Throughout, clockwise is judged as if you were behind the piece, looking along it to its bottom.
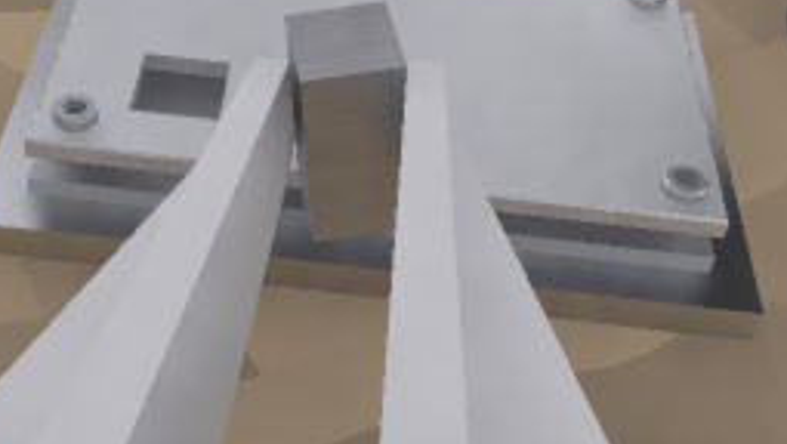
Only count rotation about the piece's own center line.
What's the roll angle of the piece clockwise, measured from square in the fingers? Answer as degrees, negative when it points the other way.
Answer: -14.1
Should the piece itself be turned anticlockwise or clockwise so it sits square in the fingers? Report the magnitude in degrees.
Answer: clockwise, 14.1°
